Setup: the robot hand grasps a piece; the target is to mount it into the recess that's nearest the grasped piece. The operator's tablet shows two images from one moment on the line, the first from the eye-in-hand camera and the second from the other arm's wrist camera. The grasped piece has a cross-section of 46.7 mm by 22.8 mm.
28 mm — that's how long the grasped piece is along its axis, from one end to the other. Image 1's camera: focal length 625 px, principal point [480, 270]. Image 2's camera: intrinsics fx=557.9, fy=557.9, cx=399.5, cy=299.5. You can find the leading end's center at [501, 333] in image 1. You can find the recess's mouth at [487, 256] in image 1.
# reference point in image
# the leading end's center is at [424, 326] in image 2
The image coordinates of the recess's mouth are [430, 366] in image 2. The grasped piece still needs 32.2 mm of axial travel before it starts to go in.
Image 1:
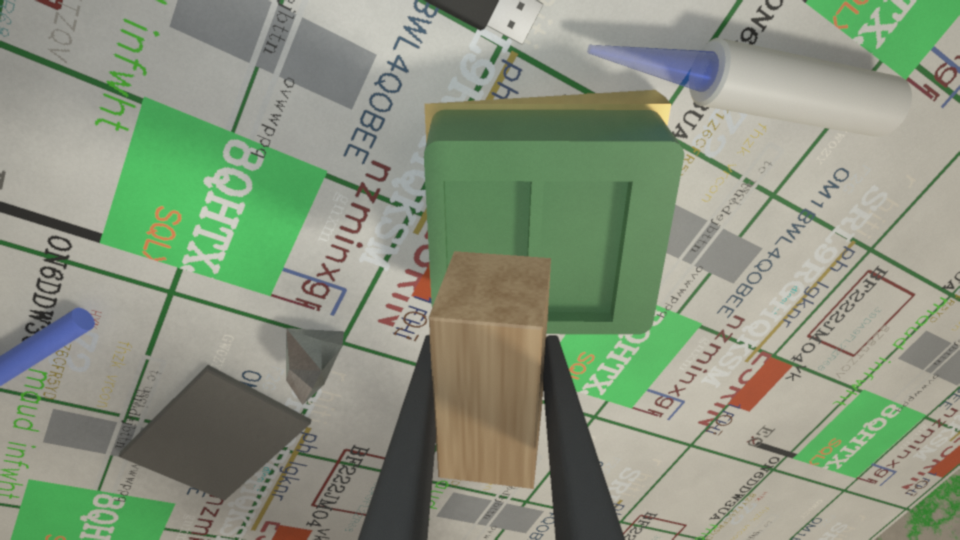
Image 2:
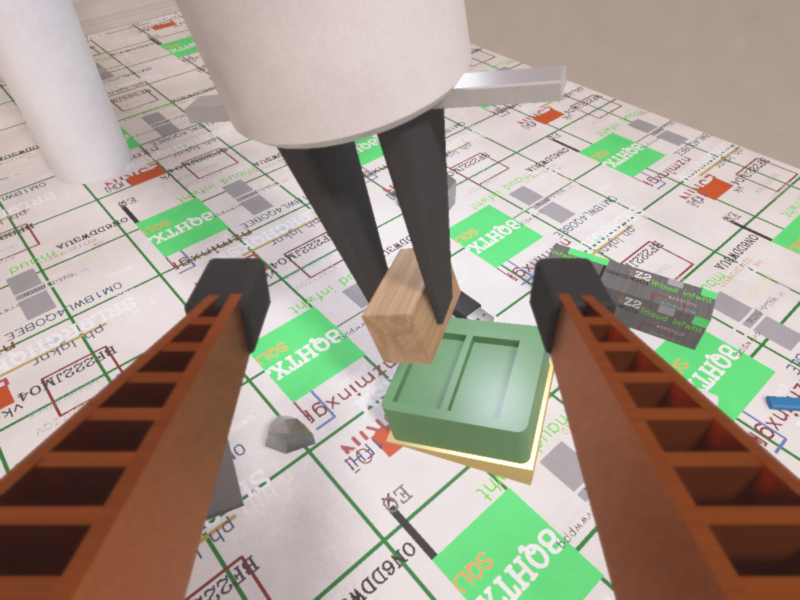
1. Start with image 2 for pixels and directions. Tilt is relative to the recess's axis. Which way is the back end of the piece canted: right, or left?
It's canted left.
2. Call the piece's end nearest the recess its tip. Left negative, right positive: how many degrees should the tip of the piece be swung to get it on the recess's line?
-6.5°
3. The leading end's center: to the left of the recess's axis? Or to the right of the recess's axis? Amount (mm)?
1.7 mm right
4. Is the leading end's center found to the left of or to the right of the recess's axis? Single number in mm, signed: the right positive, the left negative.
+1.7
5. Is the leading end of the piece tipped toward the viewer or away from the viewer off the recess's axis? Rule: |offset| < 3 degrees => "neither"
toward
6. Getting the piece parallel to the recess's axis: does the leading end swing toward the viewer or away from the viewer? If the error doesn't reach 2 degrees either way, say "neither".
away
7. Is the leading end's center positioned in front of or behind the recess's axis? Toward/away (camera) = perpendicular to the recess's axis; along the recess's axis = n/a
in front
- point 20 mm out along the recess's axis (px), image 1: [487, 295]
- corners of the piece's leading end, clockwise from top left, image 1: [456, 252], [549, 258], [540, 405], [461, 397]
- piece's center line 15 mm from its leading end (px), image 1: [493, 372]
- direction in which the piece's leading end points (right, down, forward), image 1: [0.16, -0.51, 0.85]
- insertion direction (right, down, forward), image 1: [0.01, -0.54, 0.84]
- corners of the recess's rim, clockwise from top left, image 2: [423, 330], [466, 334], [440, 409], [392, 401]
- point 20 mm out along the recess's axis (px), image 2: [423, 339]
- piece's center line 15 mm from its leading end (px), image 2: [414, 301]
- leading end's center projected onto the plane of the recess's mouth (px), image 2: [435, 372]
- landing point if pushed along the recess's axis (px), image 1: [499, 265]
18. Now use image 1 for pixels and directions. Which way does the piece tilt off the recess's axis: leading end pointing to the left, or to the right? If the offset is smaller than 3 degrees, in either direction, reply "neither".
right
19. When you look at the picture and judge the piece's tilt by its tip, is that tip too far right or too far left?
The tip is too far right.
